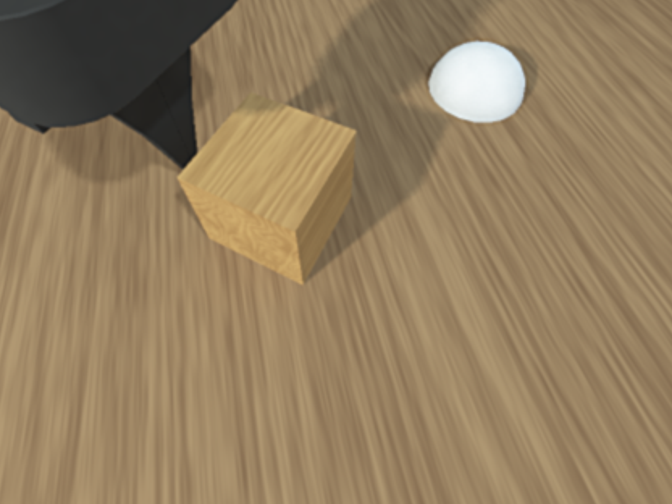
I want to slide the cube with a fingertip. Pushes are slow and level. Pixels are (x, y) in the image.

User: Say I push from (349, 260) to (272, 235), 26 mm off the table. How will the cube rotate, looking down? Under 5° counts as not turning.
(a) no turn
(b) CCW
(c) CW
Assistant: c
